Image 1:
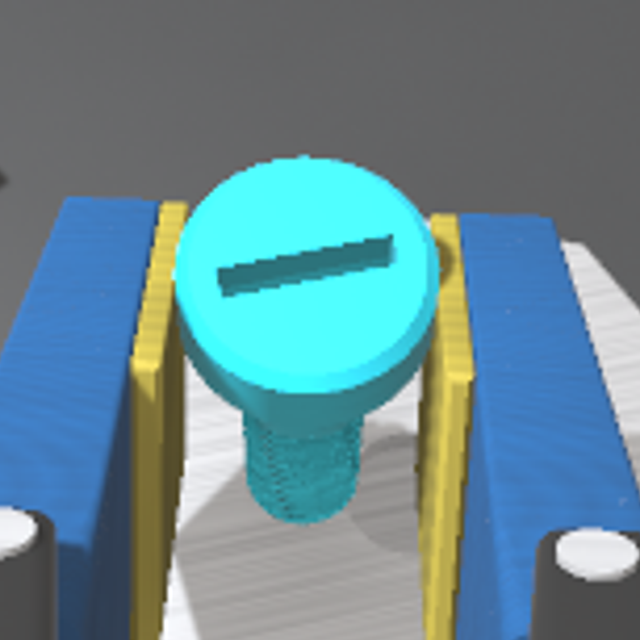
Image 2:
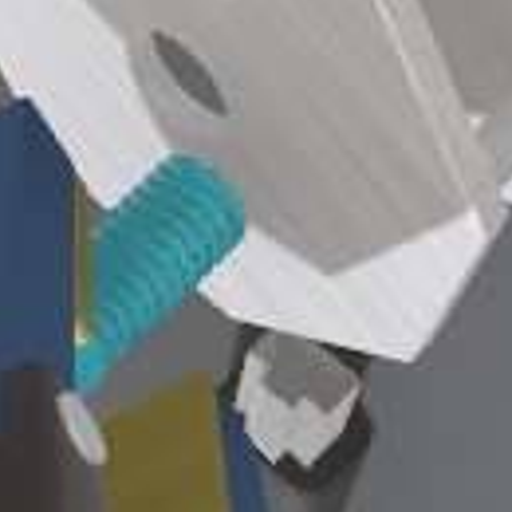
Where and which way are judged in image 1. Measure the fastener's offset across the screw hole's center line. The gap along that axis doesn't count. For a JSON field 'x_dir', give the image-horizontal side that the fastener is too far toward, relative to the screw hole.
left
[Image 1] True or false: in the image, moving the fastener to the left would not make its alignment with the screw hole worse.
False
